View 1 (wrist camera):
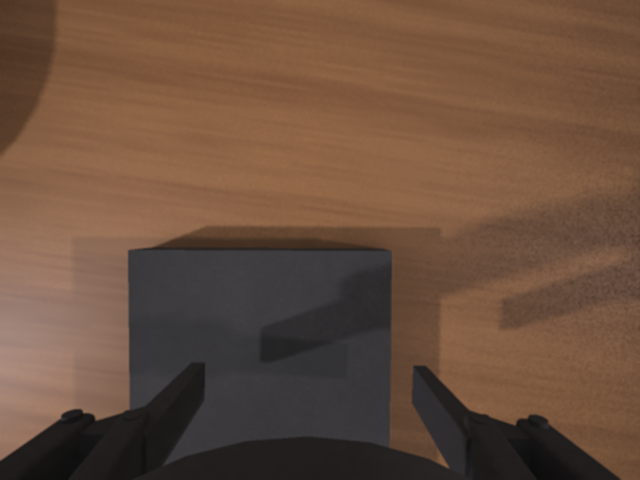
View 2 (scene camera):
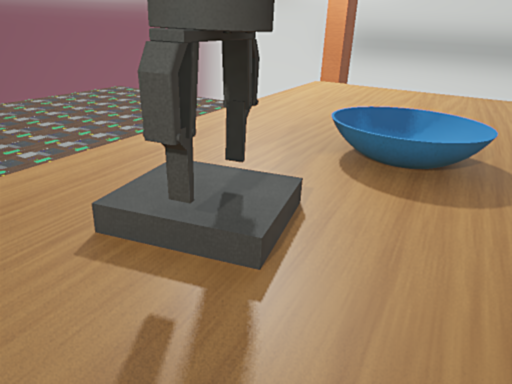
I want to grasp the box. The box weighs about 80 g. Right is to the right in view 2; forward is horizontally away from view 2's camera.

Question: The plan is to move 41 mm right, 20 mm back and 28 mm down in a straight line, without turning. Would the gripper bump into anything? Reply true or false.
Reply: true
